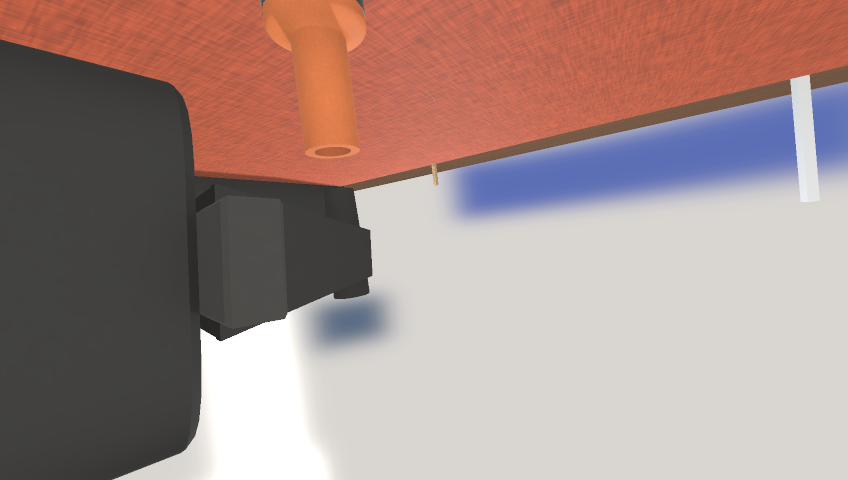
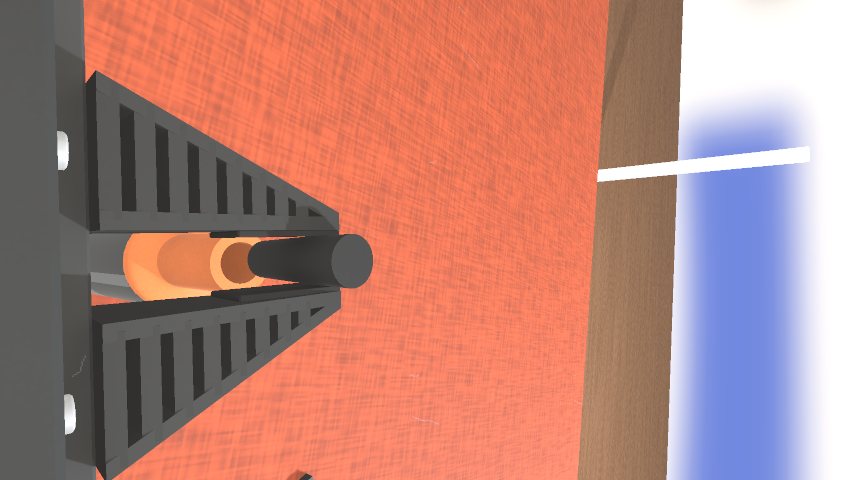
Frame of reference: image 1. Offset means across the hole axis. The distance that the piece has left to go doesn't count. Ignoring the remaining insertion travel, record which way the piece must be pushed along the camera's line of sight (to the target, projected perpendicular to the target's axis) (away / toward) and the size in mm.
Away, 1.2 mm
